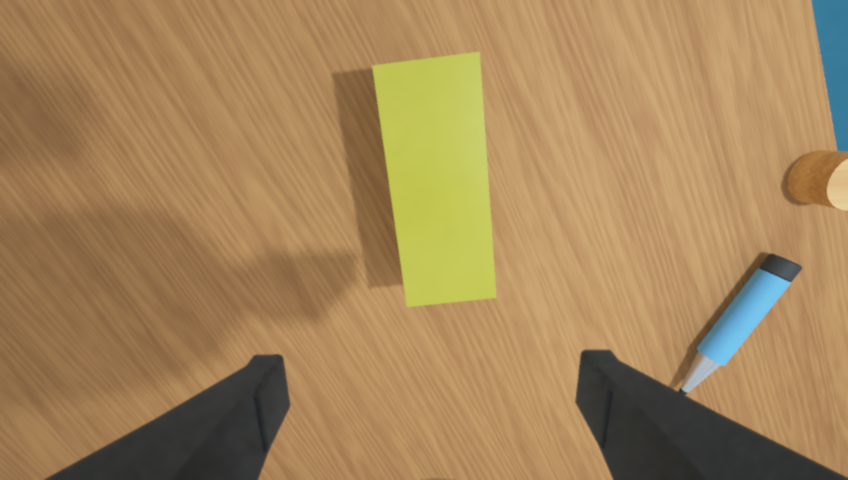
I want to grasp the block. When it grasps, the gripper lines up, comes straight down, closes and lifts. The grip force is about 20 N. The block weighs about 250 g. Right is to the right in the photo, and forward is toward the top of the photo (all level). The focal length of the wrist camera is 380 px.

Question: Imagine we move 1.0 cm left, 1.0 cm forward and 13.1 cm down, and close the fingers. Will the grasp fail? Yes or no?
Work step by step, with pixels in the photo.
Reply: Open fingertips: (345, 225) and (478, 222)
Their height above the table: 1.7 cm
Way in: a finger hits the block at (487, 220).
Answer: Yes

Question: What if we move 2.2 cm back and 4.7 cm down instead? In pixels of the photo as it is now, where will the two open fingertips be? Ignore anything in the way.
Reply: (333, 352) and (526, 349)

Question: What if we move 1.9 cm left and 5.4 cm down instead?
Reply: (287, 296) and (480, 292)

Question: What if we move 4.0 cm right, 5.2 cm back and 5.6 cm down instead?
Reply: (429, 399) and (603, 396)

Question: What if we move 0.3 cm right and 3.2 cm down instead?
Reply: (327, 322) and (551, 318)

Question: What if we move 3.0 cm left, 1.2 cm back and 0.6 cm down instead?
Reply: (198, 401) and (462, 398)

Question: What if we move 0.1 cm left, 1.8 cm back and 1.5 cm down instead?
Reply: (306, 397) and (550, 394)

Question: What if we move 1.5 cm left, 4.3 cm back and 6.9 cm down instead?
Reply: (315, 363) and (479, 361)
